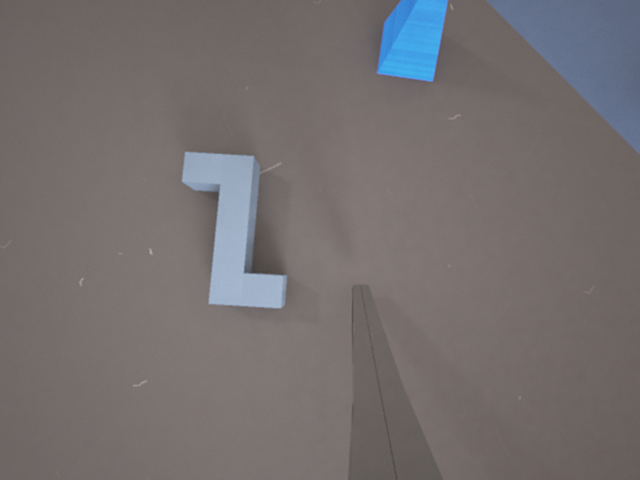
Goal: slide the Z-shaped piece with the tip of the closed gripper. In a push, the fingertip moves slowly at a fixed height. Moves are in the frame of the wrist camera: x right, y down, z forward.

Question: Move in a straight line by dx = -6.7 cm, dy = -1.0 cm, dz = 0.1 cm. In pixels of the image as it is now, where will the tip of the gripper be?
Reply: (240, 270)

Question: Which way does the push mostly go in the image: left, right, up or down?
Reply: left

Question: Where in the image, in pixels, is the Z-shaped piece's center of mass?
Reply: (236, 230)

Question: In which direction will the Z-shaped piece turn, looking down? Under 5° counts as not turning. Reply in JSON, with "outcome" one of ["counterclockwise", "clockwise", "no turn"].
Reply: {"outcome": "clockwise"}

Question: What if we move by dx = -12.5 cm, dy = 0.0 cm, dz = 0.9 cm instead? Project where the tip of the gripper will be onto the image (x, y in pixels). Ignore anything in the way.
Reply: (146, 284)

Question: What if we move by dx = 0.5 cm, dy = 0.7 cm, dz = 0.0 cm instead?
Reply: (369, 300)
